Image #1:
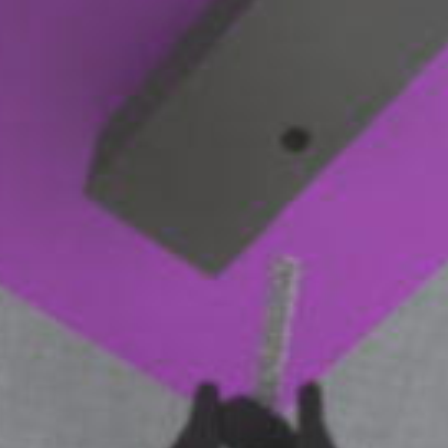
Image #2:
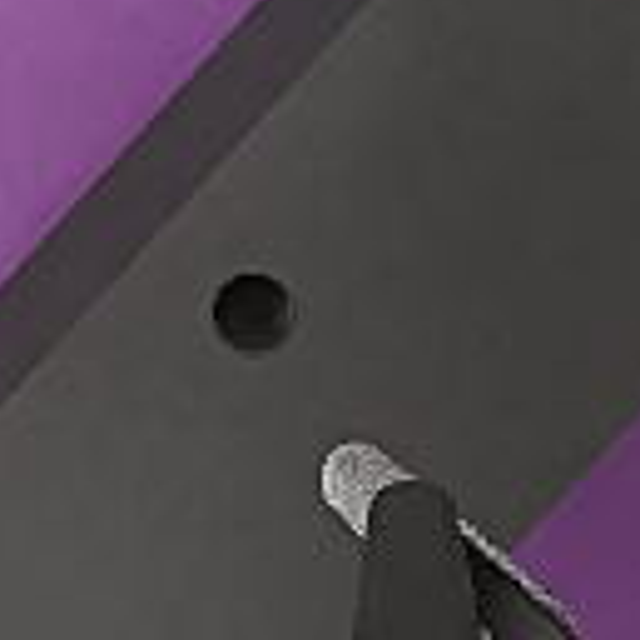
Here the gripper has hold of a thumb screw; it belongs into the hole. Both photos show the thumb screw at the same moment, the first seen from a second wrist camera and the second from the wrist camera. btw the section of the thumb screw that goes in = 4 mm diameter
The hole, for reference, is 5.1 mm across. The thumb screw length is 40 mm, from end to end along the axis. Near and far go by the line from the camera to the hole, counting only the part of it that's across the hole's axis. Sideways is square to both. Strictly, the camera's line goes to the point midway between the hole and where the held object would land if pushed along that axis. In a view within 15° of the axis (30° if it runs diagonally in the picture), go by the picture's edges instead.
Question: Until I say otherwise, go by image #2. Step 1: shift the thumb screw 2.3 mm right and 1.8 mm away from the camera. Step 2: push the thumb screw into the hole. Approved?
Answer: Not yet. That move goes the wrong way. Tilt the thumb screw's back end 9° left and 5° away from the camera, pivoting on its leading end. Shift the thumb screw 2.3 mm left and 1.8 mm away from the camera. Then push it straight in.
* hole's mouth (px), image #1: (295, 139)
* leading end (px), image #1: (286, 264)
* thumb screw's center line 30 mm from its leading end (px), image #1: (262, 409)
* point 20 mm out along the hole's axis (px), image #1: (295, 201)
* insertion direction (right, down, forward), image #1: [0.00, -0.57, 0.82]
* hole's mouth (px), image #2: (254, 314)
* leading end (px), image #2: (355, 478)
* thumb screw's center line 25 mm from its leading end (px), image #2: (498, 607)
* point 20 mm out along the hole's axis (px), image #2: (293, 426)
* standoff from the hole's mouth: 34.5 mm
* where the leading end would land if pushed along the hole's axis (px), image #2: (277, 276)
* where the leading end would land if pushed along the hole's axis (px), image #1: (287, 152)
